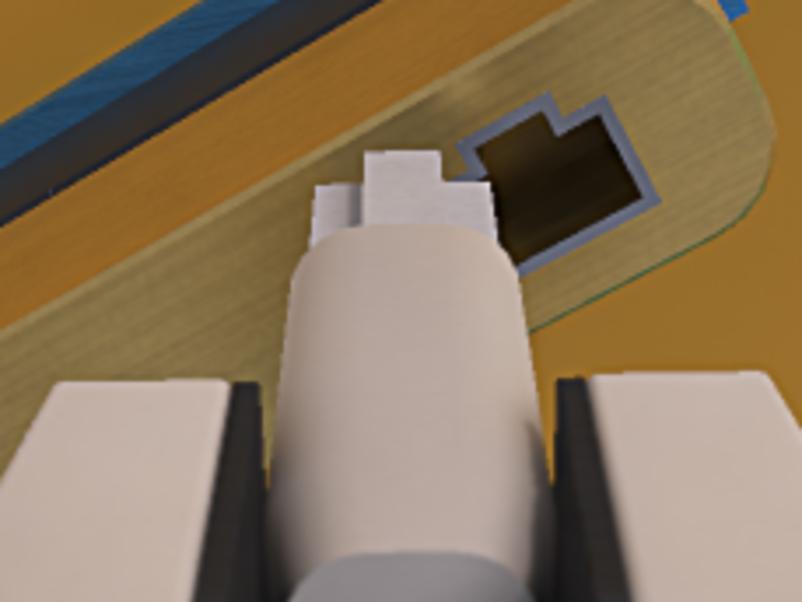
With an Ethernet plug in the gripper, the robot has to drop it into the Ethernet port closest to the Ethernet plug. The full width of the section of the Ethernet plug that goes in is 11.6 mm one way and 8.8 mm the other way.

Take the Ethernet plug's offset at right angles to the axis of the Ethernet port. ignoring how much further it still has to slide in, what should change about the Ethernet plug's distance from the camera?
make it farther
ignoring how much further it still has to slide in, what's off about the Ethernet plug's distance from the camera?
it's too close
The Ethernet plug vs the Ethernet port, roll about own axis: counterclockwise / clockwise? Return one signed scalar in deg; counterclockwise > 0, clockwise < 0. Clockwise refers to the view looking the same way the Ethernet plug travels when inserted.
-29
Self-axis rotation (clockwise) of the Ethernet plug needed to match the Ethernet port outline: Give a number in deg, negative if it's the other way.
-29
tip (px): (403, 228)
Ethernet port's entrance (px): (545, 197)
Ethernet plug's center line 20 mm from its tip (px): (405, 349)
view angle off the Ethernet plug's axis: 20°
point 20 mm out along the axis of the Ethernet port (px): (567, 303)
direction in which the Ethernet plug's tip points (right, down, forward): [0.03, -0.52, 0.86]
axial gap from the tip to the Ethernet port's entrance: 9.2 mm
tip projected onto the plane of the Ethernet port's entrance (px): (402, 184)
